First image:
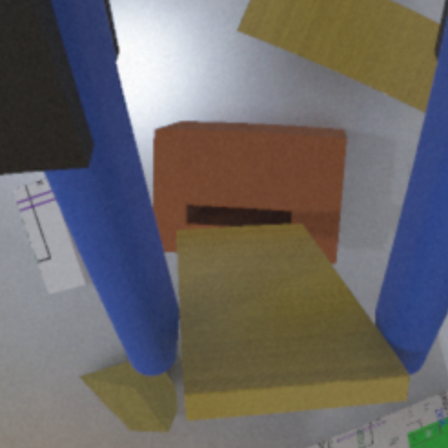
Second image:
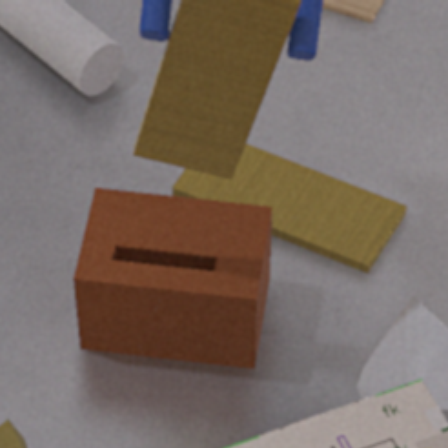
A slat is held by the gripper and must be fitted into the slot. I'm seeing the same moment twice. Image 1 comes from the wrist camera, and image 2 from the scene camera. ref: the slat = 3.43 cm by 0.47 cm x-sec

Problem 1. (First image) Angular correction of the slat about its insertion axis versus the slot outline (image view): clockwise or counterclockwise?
clockwise

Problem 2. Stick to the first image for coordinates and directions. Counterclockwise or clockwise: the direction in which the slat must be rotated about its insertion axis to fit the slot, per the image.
clockwise

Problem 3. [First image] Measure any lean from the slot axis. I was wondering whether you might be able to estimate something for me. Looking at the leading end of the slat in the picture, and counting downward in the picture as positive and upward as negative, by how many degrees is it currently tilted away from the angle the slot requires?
-2.4°

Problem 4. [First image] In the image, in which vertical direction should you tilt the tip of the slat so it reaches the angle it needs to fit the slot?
Down

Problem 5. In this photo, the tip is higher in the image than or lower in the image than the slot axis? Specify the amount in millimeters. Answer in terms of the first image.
Higher, 5 mm

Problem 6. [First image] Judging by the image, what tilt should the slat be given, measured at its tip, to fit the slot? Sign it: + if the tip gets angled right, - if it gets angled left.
14.2°

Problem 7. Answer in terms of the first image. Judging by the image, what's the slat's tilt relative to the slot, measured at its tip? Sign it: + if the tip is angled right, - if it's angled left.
-14.2°

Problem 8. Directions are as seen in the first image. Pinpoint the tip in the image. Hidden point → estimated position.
[239, 234]

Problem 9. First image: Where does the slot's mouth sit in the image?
[238, 217]

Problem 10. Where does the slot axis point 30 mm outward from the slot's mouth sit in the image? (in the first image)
[223, 239]

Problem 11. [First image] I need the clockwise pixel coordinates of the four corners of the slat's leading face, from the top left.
[176, 230], [301, 223], [301, 239], [177, 246]

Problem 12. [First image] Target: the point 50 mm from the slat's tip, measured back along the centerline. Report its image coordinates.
[266, 306]

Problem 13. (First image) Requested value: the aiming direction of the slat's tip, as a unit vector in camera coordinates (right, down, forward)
[-0.16, -0.47, 0.87]

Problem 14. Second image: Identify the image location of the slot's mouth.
[164, 257]

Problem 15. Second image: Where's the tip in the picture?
[183, 162]

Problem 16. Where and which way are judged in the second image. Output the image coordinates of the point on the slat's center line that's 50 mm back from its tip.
[218, 61]

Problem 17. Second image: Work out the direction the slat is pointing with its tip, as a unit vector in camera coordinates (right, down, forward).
[-0.25, 0.47, 0.85]

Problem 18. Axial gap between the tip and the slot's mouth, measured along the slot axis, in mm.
43 mm

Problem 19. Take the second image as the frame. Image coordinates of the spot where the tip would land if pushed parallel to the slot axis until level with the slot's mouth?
[185, 248]

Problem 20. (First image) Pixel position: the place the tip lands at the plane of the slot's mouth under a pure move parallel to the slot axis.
[257, 203]
